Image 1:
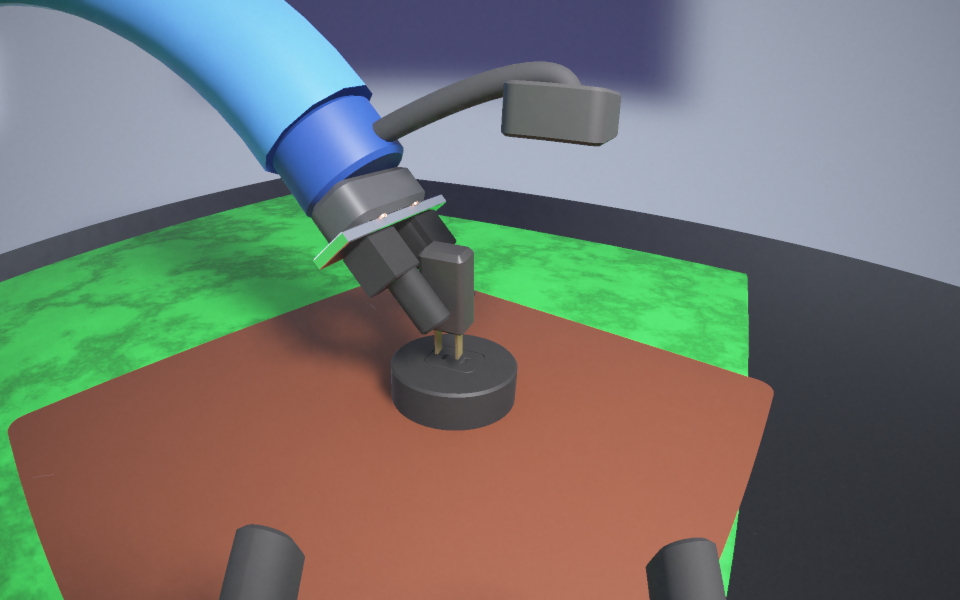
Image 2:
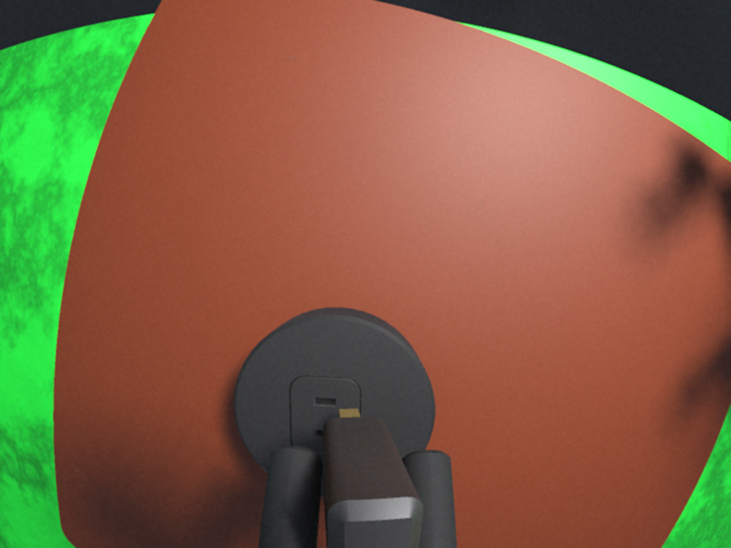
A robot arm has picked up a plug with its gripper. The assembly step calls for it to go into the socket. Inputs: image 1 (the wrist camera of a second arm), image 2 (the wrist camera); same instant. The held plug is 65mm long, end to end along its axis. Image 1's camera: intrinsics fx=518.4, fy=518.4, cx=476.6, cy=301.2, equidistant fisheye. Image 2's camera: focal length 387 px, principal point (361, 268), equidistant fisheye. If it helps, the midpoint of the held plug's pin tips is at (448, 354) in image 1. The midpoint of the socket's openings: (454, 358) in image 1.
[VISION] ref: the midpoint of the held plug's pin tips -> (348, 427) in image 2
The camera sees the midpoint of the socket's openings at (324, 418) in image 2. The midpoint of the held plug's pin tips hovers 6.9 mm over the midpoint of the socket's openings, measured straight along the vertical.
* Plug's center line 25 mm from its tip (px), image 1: (447, 316)
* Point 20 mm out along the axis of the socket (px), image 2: (318, 442)
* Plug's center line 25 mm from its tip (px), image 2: (355, 462)
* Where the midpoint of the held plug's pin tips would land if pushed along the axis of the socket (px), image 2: (348, 419)
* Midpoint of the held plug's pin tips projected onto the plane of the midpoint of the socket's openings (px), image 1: (448, 364)

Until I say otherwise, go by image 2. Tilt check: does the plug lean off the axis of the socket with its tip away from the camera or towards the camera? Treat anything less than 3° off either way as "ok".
ok

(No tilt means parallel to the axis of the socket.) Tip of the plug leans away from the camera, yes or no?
Yes

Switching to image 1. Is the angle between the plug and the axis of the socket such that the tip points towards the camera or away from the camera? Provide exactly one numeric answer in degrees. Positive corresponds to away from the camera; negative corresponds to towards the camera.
7

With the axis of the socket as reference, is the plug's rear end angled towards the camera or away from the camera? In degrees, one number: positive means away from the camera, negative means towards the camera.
-7

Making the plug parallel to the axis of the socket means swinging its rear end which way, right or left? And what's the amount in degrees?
2° right

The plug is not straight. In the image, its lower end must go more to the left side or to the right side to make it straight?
left
